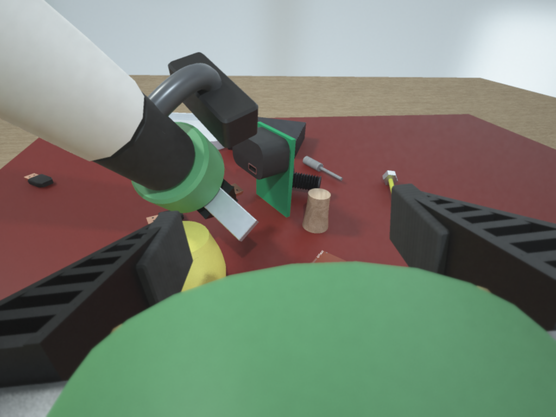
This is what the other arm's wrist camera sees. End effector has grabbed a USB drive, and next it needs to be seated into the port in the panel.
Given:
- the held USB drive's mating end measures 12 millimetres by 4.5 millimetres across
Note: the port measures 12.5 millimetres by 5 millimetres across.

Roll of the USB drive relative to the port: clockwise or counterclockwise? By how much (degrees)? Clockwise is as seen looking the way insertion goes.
Hard to tell from this view: somewhere between 26° clockwise and 12° counterclockwise. I'd look again from closer, or from another side.

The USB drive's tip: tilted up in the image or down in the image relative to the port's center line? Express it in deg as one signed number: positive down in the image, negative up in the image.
-4

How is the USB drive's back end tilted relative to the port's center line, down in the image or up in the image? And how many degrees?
Down, 4°

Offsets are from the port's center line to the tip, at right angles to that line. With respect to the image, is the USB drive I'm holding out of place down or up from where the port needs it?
down

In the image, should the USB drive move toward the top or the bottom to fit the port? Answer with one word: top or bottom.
top

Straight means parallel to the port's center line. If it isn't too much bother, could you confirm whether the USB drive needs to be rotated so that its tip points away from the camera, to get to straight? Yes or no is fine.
No

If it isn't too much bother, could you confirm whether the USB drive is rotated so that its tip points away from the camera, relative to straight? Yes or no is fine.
Yes

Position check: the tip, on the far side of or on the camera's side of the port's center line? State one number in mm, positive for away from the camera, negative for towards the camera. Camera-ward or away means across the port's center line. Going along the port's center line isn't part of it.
8.3

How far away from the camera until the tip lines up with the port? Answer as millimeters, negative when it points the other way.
-8.3

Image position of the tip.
(238, 188)

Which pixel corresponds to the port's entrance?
(252, 168)

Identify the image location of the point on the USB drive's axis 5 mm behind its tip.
(235, 190)

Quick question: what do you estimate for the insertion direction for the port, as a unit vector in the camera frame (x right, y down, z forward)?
[0.81, -0.29, 0.51]

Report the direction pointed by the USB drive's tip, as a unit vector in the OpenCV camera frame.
[0.62, -0.33, 0.71]

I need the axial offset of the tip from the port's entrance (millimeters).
15.5 mm

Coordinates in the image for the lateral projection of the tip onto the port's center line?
(238, 172)

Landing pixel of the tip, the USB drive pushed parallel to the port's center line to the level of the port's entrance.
(252, 184)

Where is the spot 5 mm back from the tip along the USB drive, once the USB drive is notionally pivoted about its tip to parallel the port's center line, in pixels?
(234, 189)

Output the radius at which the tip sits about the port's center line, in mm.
16.9 mm

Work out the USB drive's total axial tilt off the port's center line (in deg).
16°
